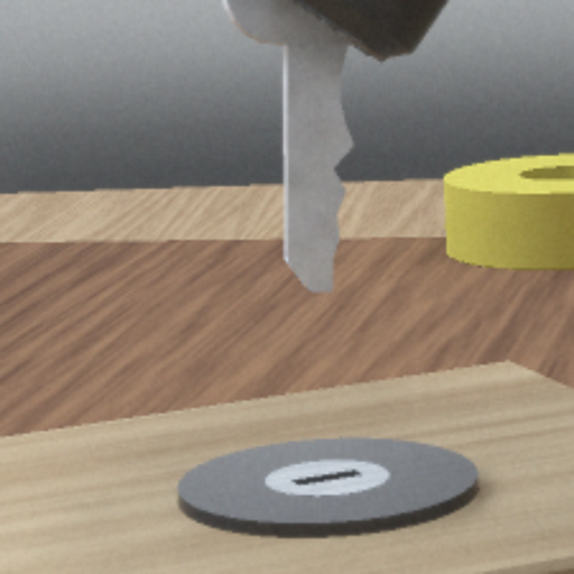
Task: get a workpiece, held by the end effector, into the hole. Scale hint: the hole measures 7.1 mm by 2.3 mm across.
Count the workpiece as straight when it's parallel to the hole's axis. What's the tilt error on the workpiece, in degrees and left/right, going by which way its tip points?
3° left

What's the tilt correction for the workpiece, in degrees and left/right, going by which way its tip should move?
3° right

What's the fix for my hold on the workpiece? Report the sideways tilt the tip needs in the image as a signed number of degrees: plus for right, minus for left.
3°

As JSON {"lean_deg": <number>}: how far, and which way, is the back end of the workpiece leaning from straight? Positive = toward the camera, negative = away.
{"lean_deg": -7}

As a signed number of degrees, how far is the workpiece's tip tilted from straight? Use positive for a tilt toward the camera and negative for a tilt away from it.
+7°

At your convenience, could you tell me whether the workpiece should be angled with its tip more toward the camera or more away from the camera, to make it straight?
Away

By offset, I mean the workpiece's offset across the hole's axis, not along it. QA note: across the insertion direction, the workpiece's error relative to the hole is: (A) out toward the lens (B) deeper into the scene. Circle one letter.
A

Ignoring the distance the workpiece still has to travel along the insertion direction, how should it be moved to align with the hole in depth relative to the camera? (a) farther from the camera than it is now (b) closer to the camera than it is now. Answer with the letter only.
a
